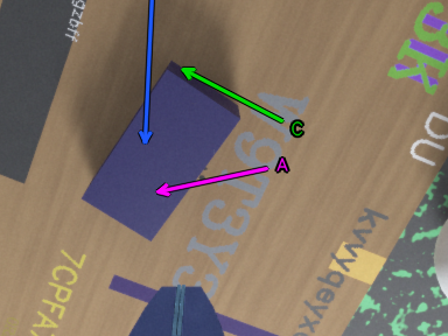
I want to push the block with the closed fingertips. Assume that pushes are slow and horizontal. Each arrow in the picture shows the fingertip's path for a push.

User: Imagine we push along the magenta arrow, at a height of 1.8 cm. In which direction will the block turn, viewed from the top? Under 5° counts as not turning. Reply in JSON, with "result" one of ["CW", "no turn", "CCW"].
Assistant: {"result": "CW"}
